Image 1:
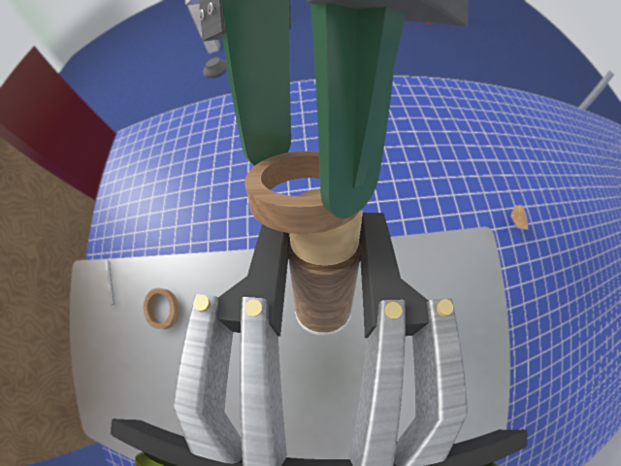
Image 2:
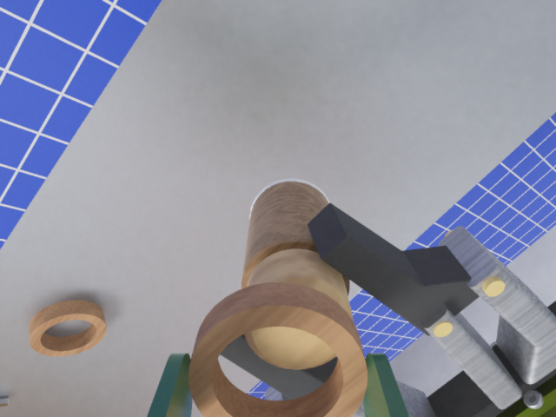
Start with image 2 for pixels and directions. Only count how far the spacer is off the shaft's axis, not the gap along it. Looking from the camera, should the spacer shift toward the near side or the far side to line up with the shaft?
Near side
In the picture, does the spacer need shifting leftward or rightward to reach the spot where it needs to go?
It needs shifting rightward.
